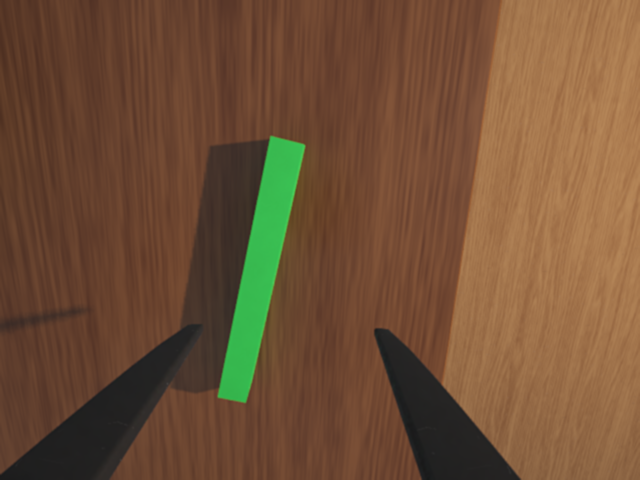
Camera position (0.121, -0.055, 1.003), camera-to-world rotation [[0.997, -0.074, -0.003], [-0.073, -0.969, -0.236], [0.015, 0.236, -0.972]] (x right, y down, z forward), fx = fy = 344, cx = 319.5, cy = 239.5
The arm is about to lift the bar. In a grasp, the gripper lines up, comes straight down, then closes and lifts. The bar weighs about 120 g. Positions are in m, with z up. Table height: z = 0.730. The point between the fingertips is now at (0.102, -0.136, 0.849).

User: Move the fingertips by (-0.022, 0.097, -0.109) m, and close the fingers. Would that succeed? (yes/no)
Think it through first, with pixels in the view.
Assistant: Open fingertips: (200, 135) and (314, 139)
Their height above the table: 0.011 m
Way in: clear.
The fingers overlap it by 0.018 m from their tips.
They only catch its edge, so the first finger pushes it aside.
Answer: no

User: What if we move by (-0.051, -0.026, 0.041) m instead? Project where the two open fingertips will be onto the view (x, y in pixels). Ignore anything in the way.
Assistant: (49, 448) and (263, 452)

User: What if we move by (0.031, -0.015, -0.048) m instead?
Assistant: (279, 308) and (410, 311)

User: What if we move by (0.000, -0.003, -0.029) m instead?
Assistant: (220, 307) and (365, 311)

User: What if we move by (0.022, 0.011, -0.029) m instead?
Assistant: (255, 282) and (402, 286)
